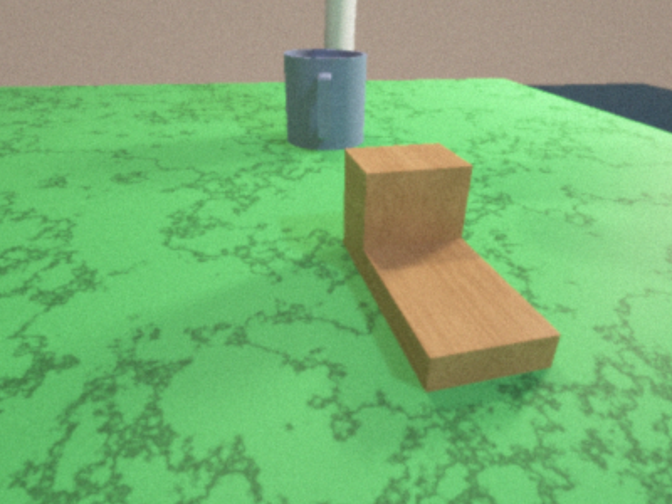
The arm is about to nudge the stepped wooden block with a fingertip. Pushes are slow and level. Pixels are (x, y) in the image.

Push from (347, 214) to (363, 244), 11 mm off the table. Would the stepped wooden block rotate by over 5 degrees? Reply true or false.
true
